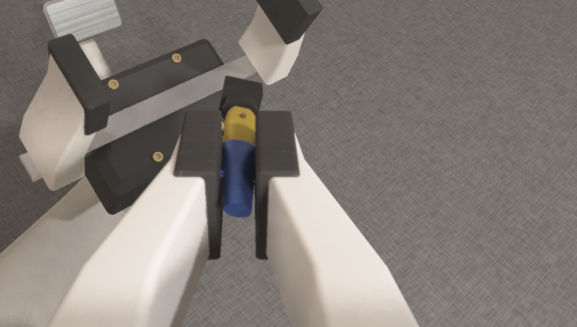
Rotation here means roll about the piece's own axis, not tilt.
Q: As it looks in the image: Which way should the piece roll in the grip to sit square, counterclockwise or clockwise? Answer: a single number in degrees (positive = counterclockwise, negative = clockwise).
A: 13
